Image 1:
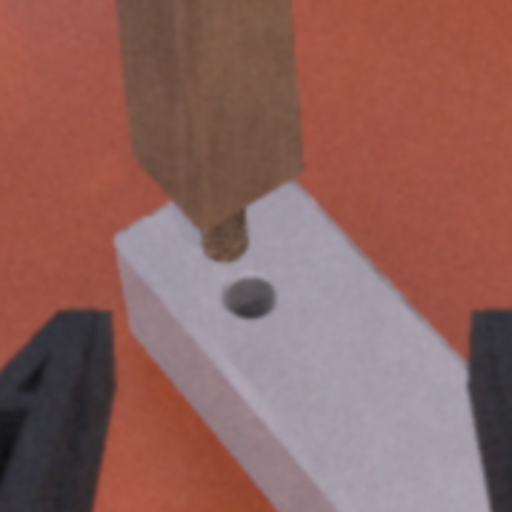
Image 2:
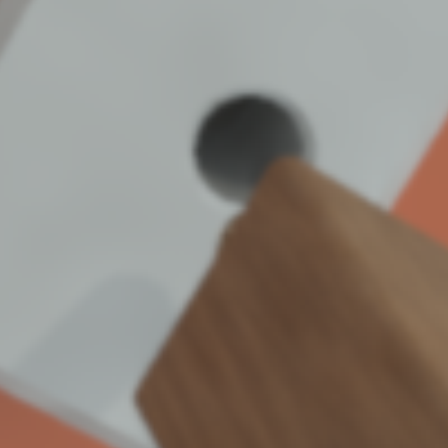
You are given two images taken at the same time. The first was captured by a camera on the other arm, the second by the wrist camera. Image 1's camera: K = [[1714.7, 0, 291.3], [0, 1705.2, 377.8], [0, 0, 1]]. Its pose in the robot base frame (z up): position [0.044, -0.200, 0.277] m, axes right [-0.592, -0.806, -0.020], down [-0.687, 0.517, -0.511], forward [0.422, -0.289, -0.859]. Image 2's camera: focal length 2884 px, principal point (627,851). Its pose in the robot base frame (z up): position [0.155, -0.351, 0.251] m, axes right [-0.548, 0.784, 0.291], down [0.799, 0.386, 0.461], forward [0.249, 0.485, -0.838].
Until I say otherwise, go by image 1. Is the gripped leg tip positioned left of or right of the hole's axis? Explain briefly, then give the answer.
Tip at (225,245), hole at (250,295)
Gap along the axis ≈ 11.4 mm
Pushed straight in, it lands at (228,282)
Its miss has a component of 21.0 px left
Scale that way ≈ 5.78 px/mm
Offset = 21.0 / 5.78 = 3.6 mm
Answer: left
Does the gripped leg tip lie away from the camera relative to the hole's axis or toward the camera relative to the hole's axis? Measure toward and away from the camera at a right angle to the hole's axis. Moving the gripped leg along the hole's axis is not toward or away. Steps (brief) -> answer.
Image 1: tip at (225,245), hole at (250,295)
Image 2: tip at (266,253), hole at (250,153)
Let g be the gap along the axis, d the offset away from image 1's camera, and s the offset to the right in image 1
s ≈ -3.6 mm
In image 1 it looks 8.7 mm out along the axis: 0.55 g + 0.83 d + 0.01 s = 8.7
In image 2 it looks -3.4 mm across the axis (right is positive): -0.99 d + 0.14 s = -3.4
Solving: g = 11.5 mm, d = 2.9 mm
Answer: away
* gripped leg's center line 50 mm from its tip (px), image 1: (206,43)
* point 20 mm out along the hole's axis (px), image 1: (245,227)
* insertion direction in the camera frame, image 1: [0.02, 0.51, 0.86]
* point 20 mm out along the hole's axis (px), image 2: (301,225)
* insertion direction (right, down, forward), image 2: [-0.29, -0.46, 0.84]
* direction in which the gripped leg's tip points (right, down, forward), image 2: [-0.29, -0.46, 0.84]
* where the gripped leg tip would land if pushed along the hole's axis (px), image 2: (239,211)
